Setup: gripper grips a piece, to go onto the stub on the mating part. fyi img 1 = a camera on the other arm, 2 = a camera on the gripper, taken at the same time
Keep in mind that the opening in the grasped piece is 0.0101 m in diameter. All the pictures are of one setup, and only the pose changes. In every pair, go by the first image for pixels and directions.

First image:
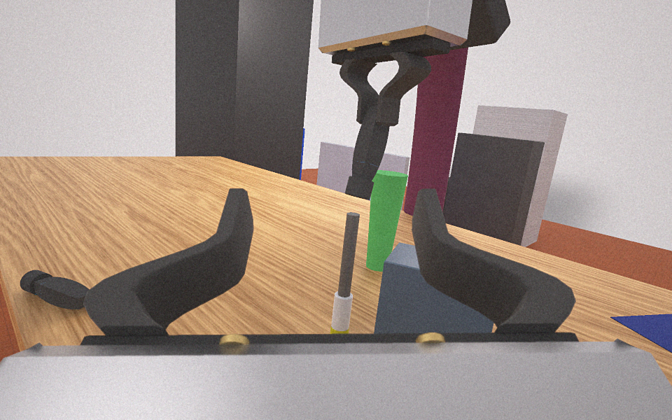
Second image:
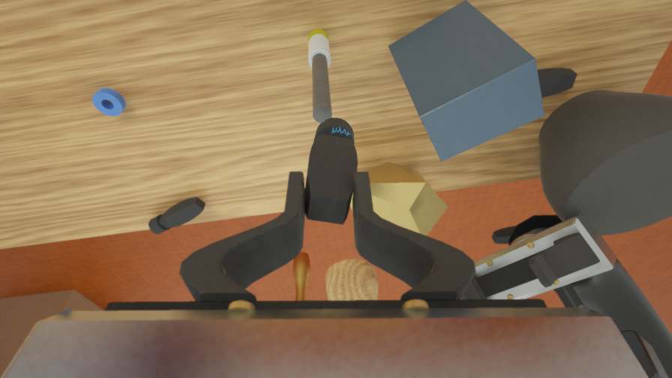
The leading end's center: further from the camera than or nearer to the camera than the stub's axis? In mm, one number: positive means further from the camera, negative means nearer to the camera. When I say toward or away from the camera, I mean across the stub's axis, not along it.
-6.1
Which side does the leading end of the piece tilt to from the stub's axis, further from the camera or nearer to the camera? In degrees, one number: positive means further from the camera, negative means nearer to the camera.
-14
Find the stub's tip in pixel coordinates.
(353, 214)

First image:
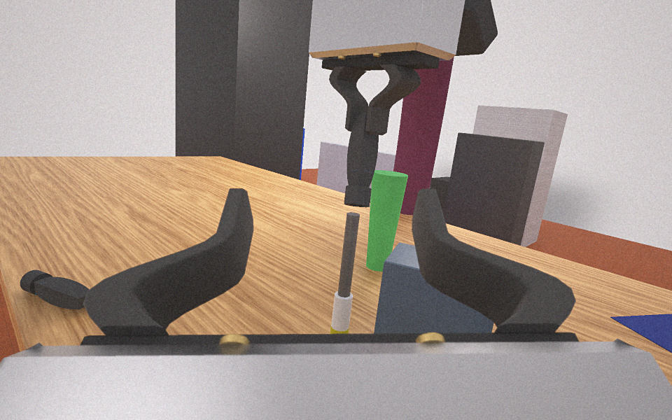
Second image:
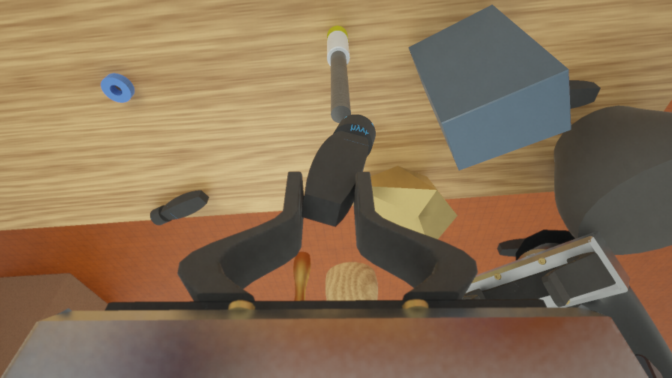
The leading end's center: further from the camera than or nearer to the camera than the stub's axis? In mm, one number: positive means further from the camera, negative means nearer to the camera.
-8.2
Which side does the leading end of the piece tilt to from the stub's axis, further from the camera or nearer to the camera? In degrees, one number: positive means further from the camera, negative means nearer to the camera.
-19
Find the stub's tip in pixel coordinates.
(353, 214)

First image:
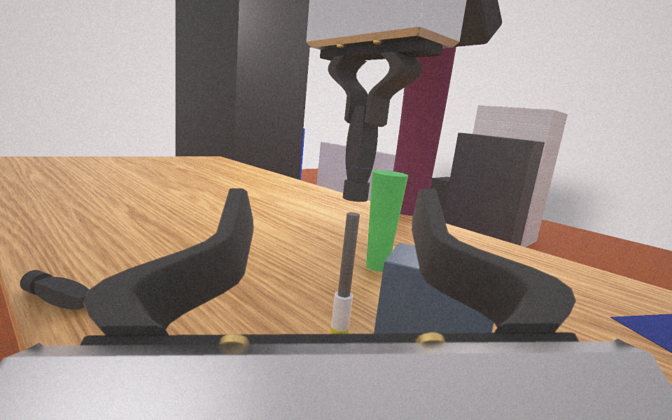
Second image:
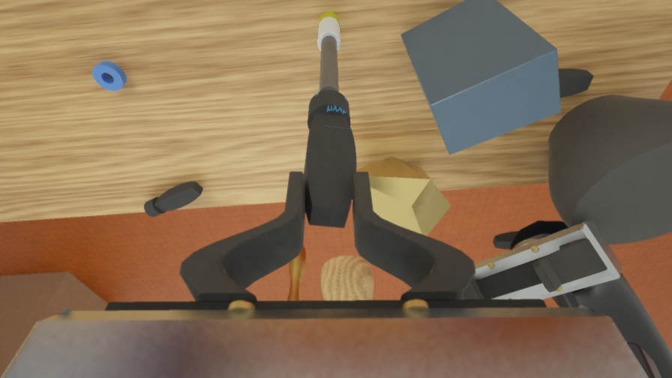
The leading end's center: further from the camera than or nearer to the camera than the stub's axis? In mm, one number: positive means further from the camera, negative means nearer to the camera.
0.0
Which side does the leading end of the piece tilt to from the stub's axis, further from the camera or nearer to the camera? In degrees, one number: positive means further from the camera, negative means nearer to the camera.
0
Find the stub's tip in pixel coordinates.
(353, 214)

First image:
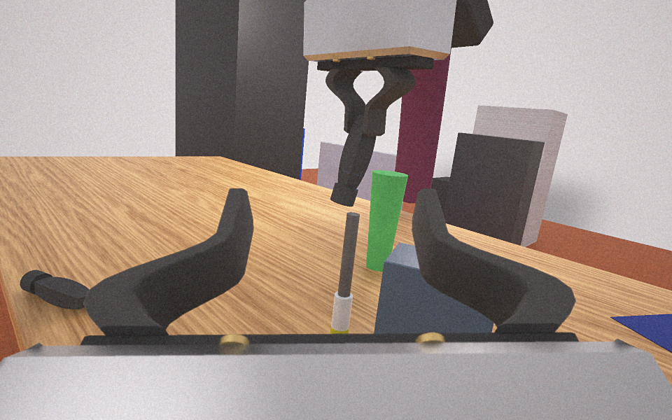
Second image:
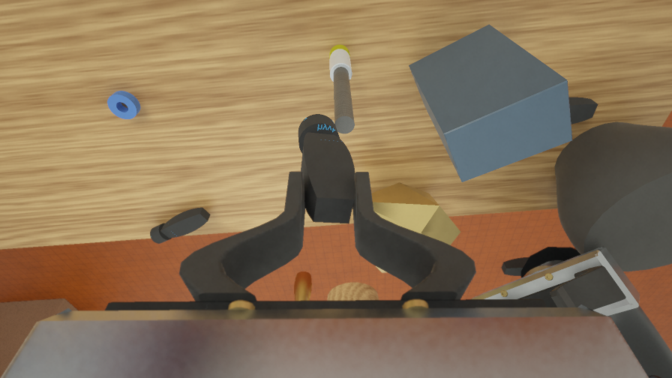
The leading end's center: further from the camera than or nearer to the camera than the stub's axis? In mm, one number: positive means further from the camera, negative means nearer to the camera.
8.8
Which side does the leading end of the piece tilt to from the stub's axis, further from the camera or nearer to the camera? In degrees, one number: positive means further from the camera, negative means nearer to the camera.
-2
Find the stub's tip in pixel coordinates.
(353, 214)
